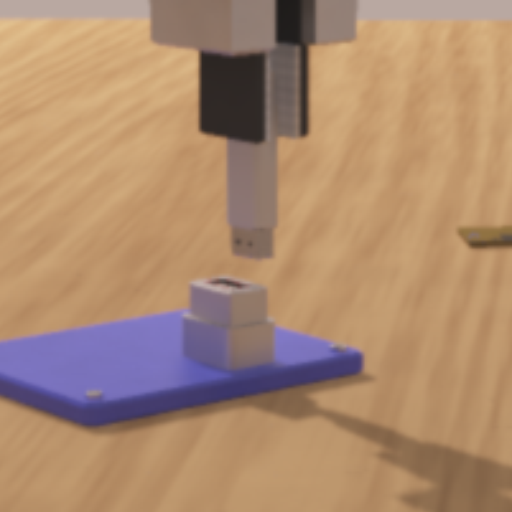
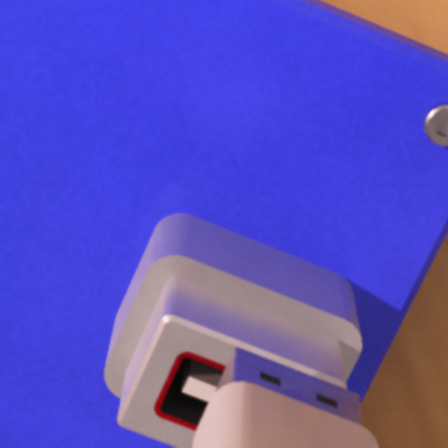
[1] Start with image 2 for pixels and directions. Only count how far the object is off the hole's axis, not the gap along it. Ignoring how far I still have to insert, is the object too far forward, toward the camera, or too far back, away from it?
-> It's too far forward.
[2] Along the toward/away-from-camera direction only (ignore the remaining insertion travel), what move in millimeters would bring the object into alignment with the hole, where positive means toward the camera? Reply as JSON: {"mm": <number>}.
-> {"mm": -5}
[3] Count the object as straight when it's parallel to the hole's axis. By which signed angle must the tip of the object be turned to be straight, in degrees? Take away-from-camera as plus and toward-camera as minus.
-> -2°
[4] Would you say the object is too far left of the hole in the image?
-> No
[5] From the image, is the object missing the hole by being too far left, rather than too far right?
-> No
